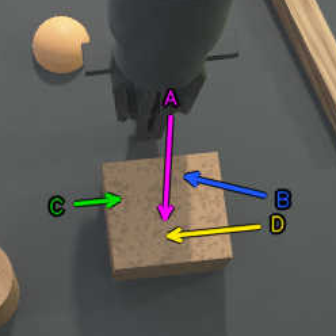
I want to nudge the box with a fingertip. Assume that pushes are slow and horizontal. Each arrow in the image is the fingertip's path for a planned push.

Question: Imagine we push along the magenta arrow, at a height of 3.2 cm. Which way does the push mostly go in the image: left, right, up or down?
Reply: down

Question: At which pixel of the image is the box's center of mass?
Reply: [164, 217]

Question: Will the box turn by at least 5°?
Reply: No.
